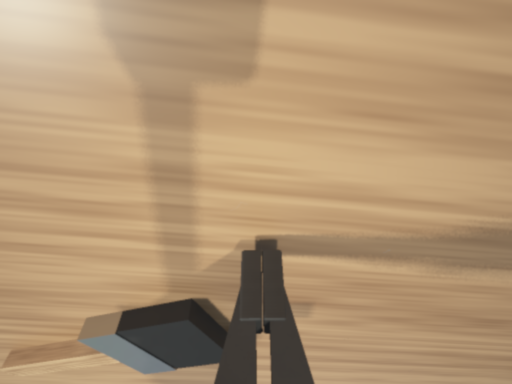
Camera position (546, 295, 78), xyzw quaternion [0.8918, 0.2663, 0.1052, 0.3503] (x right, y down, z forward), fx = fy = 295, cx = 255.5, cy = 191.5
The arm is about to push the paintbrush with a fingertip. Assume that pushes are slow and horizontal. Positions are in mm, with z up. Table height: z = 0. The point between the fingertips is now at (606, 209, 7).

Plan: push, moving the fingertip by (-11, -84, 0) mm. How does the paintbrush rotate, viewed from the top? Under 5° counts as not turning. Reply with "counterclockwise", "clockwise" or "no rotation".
no rotation

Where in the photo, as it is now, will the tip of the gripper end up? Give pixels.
(163, 324)

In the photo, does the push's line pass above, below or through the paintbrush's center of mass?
Through it

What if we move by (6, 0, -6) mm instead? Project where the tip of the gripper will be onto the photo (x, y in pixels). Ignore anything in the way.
(273, 252)

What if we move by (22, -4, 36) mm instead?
(306, 365)
